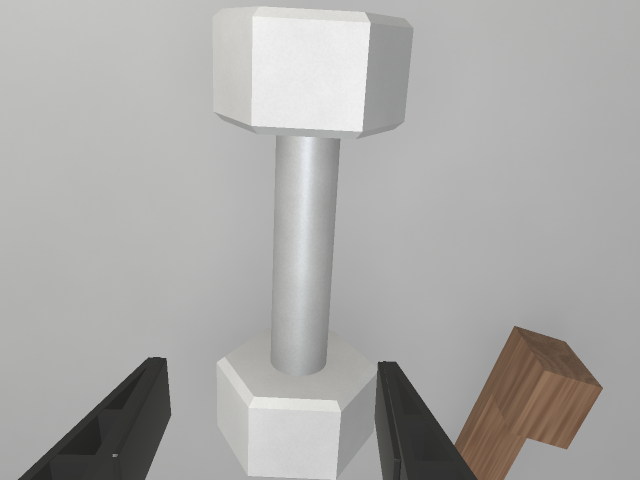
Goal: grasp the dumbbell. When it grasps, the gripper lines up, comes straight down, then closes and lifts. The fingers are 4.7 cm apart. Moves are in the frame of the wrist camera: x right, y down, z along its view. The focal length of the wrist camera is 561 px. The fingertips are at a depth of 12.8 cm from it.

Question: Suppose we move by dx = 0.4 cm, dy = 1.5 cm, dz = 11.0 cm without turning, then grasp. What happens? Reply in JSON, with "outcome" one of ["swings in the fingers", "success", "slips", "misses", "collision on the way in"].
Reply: {"outcome": "collision on the way in"}

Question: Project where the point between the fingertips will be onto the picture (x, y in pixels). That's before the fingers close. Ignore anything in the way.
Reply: (304, 354)

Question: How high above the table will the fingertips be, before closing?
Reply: 3.2 cm

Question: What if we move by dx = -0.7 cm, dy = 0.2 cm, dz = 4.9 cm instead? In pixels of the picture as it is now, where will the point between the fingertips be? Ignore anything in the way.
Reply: (264, 353)

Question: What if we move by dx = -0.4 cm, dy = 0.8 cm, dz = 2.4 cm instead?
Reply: (264, 394)
